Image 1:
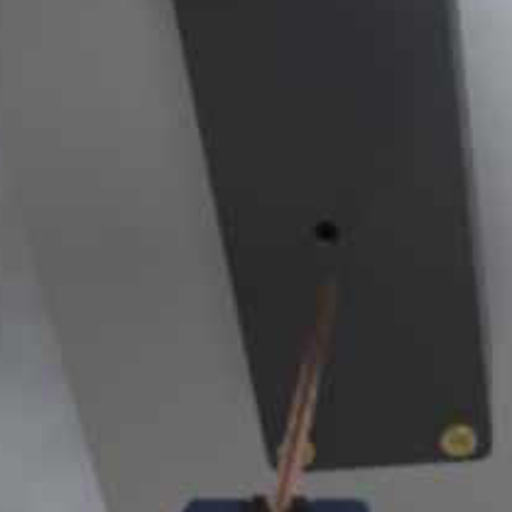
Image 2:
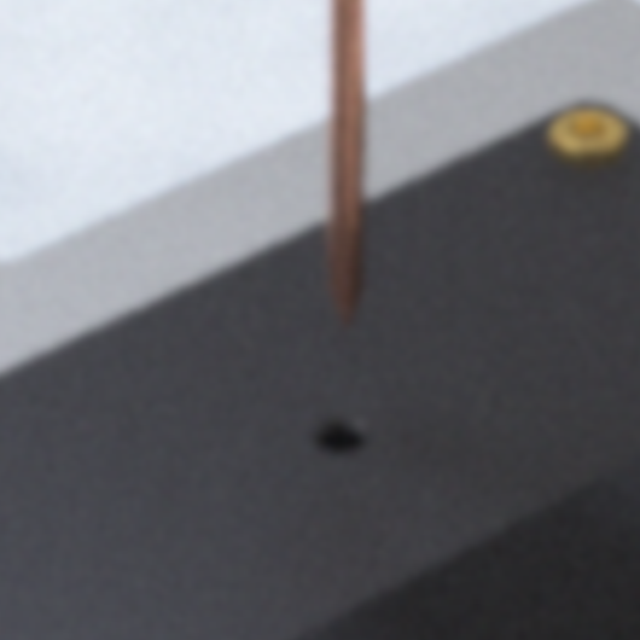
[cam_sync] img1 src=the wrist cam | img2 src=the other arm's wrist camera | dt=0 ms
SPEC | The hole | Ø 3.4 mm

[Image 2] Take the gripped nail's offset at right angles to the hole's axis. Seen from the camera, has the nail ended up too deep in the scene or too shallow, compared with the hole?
Too deep
